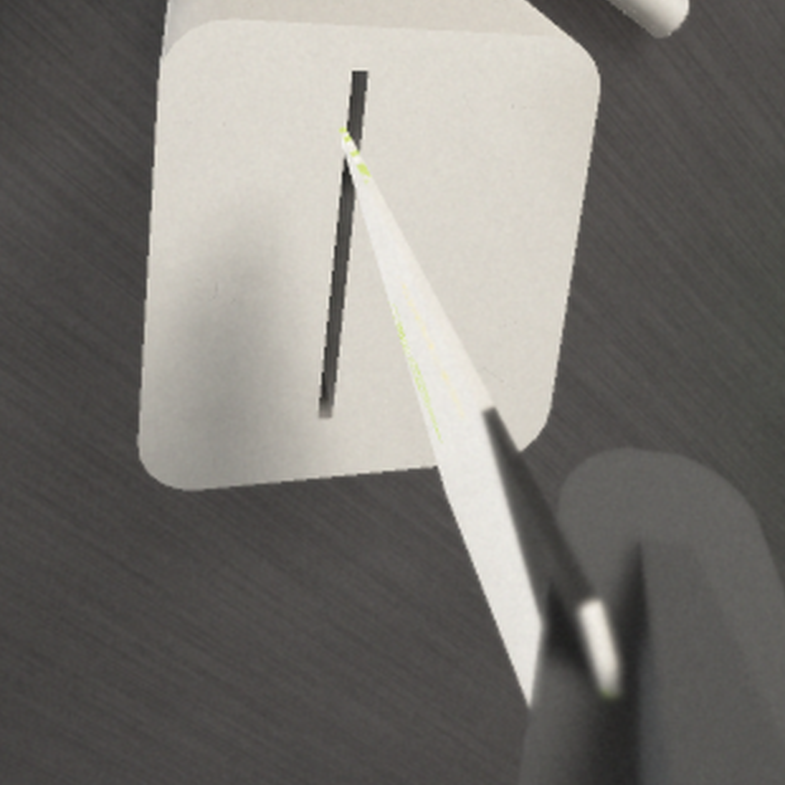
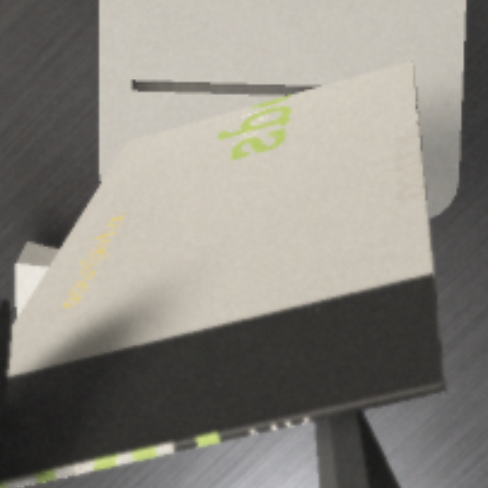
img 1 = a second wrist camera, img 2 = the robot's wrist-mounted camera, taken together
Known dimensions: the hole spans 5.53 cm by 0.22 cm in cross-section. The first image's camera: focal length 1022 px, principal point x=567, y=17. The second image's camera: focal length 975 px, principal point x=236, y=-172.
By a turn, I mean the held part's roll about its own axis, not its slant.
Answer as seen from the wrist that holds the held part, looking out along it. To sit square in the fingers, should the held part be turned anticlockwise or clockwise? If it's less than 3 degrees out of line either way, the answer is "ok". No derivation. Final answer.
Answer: clockwise

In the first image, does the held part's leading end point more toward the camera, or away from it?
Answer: away

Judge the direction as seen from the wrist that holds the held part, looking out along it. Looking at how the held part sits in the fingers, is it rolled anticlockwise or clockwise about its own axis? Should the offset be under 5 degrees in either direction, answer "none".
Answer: anticlockwise

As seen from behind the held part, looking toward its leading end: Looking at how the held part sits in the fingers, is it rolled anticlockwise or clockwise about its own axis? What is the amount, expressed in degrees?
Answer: anticlockwise, 20 degrees

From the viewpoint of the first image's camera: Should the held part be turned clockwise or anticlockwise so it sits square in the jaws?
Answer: clockwise
